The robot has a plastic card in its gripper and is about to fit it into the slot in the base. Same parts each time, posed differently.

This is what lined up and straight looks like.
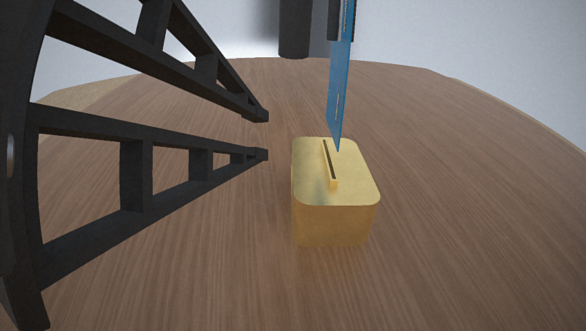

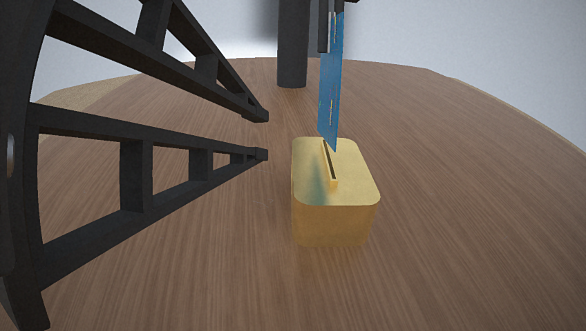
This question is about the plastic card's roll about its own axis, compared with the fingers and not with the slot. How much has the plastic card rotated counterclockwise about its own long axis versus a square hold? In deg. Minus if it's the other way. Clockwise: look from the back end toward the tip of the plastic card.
5.6
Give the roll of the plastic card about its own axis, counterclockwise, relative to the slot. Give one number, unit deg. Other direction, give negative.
5.6
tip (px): [325, 139]
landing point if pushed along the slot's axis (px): [323, 151]

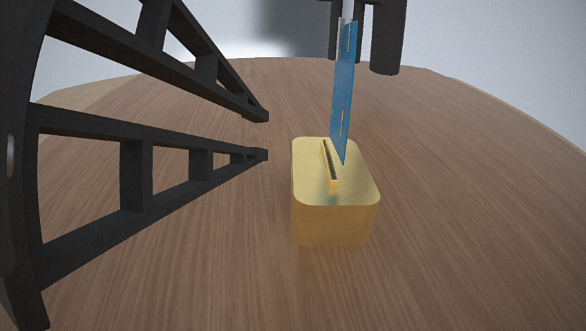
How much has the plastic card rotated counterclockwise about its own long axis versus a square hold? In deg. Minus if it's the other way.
28.4
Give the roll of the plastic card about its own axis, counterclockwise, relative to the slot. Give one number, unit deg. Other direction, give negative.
0.5
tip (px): [335, 148]
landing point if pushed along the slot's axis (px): [334, 155]

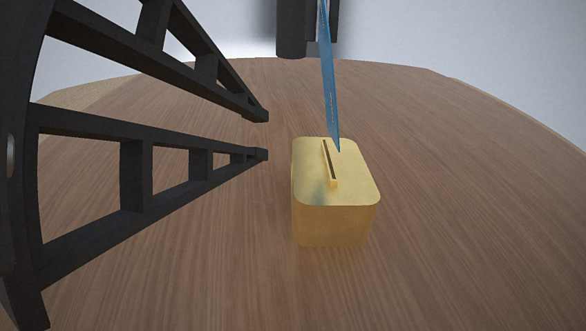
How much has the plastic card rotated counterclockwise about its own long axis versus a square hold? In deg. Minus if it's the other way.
-0.8
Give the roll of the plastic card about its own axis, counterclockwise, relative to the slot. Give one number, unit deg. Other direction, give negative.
-0.9
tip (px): [332, 139]
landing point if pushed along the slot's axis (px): [329, 164]
